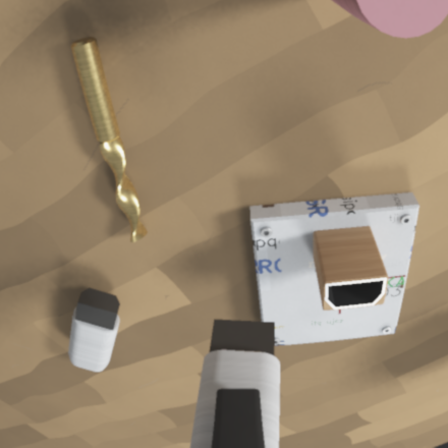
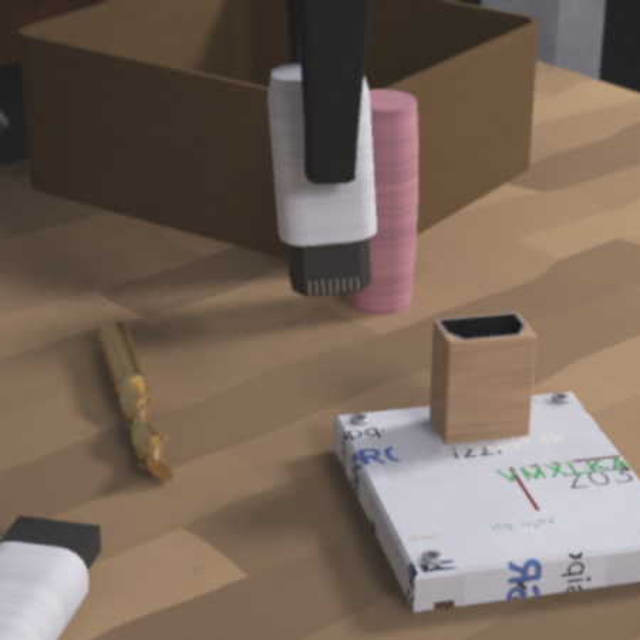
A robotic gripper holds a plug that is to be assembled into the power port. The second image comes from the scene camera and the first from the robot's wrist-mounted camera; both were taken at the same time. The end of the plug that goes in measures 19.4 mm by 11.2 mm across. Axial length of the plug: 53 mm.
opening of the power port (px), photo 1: (355, 294)
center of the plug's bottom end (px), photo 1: (244, 331)
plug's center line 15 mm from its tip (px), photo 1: (241, 368)
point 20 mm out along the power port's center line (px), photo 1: (366, 338)
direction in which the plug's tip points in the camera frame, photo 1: [0.07, -0.55, 0.83]
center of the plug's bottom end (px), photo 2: (331, 285)
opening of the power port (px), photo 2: (484, 326)
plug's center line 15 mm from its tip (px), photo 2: (327, 227)
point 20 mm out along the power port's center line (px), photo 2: (488, 253)
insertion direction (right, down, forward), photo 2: [-0.04, 0.88, 0.47]
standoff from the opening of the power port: 13.9 mm
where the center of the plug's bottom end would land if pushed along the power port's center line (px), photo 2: (331, 337)
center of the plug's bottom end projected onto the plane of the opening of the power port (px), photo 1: (244, 300)
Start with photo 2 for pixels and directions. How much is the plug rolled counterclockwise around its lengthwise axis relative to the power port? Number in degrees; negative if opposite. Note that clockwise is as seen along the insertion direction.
-6
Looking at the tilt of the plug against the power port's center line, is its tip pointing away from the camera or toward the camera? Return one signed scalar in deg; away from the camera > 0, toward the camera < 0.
0
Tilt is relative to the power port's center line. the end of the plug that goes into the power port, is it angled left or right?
right
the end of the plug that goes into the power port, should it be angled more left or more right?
left
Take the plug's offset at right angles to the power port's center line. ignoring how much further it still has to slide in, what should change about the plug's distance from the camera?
make it farther
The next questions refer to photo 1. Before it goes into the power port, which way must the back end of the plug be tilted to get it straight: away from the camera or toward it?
The back end must be tilted 2° away from the camera.
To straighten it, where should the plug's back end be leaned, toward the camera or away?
It should be leaned away from the camera.
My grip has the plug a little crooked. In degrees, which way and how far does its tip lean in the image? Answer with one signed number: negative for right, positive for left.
-4°
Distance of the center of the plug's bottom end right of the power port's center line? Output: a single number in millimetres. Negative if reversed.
-38.9
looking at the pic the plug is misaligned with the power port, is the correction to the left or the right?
to the right
